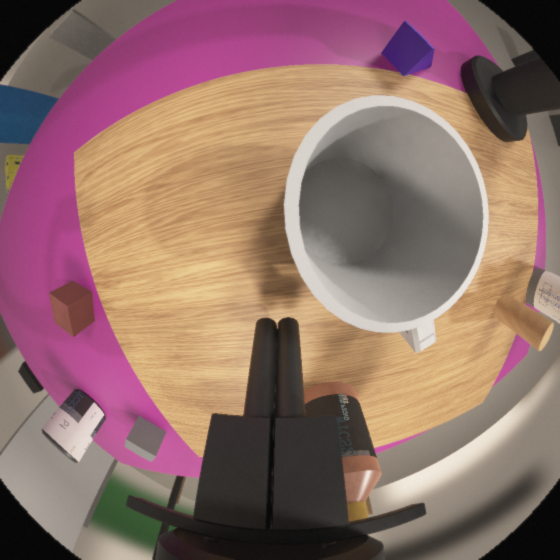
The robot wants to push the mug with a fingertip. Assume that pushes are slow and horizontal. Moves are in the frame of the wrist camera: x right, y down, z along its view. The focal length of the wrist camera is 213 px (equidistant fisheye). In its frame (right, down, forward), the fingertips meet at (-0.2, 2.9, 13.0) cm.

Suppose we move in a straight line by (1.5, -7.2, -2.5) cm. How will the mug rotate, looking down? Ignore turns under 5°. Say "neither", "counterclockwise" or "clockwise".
clockwise
